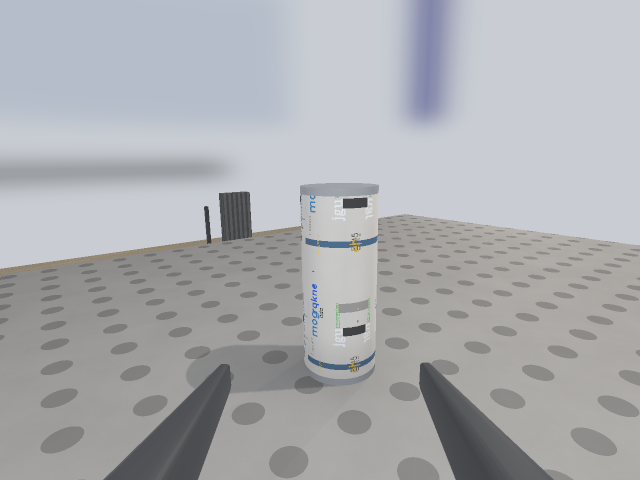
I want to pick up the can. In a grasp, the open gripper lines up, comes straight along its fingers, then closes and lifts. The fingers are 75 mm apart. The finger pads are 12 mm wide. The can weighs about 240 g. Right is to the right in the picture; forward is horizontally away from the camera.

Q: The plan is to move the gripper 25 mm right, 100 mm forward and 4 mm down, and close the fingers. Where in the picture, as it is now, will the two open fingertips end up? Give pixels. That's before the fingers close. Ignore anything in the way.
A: (304, 293) and (415, 292)

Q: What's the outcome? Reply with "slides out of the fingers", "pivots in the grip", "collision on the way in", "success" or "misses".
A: slides out of the fingers

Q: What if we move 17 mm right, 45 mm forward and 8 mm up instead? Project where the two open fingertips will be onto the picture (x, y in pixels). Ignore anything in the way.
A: (283, 309) and (428, 308)

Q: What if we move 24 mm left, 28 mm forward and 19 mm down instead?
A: (198, 377) and (353, 376)

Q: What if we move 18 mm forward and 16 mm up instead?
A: (238, 317) and (410, 316)

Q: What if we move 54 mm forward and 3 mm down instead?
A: (255, 322) and (392, 321)
